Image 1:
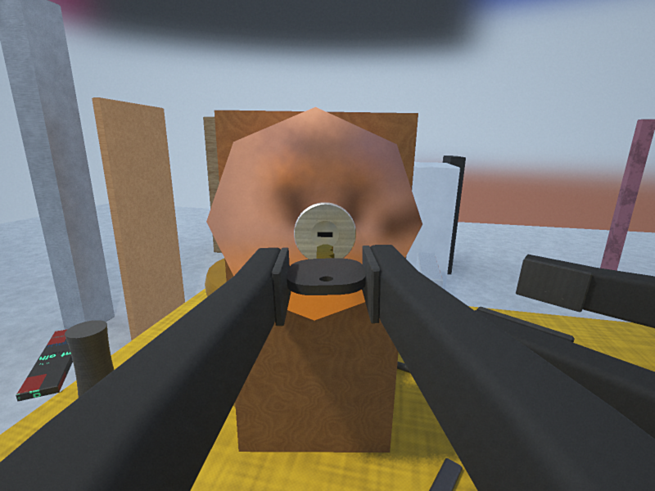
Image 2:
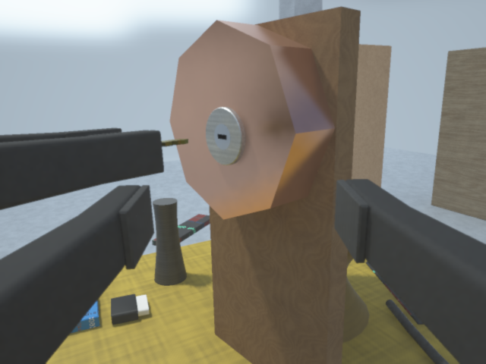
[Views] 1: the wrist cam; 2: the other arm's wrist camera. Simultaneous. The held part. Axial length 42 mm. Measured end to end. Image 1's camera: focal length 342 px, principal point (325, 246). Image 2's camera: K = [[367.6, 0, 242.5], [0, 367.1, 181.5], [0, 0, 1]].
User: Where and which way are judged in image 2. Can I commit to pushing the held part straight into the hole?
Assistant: Not yet. Twist the held part 2° clockwise, as seen from its tail end. Then slide it straight in.
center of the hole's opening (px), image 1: (325, 234)
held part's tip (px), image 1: (325, 246)
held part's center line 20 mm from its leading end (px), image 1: (325, 263)
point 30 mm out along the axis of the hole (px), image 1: (325, 254)
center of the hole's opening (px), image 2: (222, 136)
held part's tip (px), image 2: (187, 140)
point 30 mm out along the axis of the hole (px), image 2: (167, 143)
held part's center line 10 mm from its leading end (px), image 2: (167, 143)
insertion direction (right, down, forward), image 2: [0.75, -0.18, 0.63]
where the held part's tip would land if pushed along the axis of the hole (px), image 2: (222, 136)
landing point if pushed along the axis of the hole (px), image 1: (325, 234)
